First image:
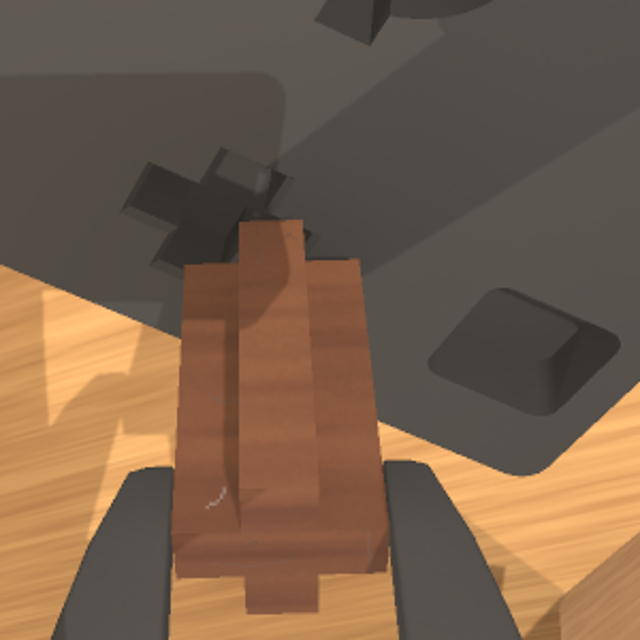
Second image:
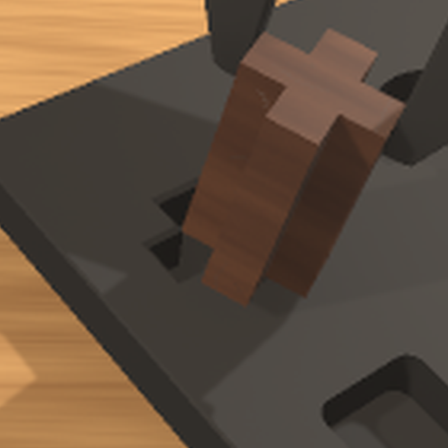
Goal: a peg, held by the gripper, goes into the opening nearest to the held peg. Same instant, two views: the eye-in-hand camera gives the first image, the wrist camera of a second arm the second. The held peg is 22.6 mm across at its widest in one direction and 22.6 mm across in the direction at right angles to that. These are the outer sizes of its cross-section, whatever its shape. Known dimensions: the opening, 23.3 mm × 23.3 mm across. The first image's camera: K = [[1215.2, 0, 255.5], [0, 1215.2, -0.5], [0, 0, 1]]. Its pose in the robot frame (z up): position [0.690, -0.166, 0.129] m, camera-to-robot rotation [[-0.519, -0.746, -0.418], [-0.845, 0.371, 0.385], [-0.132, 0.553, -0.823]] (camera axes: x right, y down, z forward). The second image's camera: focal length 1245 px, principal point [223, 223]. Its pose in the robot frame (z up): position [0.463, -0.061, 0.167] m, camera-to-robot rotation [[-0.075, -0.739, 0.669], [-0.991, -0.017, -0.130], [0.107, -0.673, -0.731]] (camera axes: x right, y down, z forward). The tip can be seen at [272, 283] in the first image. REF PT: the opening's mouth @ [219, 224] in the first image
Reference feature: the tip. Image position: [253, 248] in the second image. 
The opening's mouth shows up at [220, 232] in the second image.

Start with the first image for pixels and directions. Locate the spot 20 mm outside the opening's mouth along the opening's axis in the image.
[193, 341]
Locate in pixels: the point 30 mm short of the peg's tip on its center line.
[278, 485]
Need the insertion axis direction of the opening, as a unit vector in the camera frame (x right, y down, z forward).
[0.13, -0.55, 0.82]
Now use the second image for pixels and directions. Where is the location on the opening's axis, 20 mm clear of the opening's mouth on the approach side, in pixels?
[233, 148]
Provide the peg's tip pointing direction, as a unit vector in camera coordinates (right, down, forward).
[-0.24, 0.62, 0.75]
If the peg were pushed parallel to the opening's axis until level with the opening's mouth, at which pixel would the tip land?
[249, 269]
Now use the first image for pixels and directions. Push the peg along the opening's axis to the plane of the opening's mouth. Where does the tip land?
[277, 254]
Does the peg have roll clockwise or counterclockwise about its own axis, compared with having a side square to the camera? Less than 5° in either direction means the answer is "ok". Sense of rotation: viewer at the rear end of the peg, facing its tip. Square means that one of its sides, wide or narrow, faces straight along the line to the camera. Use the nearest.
ok
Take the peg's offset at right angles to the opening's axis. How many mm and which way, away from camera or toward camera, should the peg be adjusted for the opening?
3 mm toward the camera.
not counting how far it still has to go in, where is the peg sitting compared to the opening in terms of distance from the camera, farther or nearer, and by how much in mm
farther, 3 mm
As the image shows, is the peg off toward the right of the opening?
Yes
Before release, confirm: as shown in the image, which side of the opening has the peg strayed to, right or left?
Right
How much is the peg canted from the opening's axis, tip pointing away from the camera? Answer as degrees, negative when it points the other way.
2
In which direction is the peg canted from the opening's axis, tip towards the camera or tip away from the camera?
Away
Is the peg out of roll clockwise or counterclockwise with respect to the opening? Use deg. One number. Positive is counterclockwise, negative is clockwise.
26
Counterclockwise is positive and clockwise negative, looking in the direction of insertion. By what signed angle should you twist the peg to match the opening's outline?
-26°
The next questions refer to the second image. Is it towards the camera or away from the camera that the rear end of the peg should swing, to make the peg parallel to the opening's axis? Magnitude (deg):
Away, 2°
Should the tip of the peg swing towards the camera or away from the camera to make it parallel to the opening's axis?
Towards
